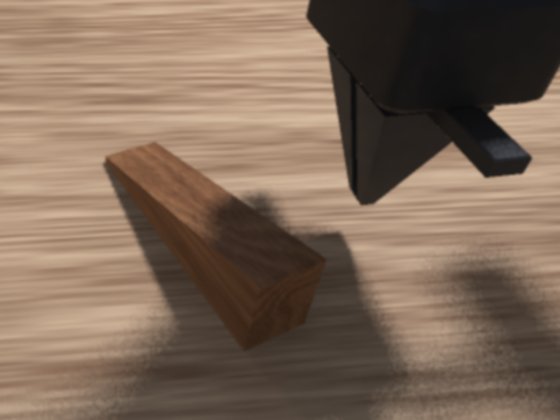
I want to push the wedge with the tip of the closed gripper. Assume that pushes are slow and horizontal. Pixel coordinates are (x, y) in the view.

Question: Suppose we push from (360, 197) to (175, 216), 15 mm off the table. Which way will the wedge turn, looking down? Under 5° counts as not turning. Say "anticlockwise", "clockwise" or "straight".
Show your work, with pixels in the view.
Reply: In the view, it goes mostly left.
The center of mass is at (215, 237). Projected to the push's height, it's at (216, 227).
The push's line passes above the center of mass.
Pushing left, above the center of mass, turns it counterclockwise.
Answer: anticlockwise
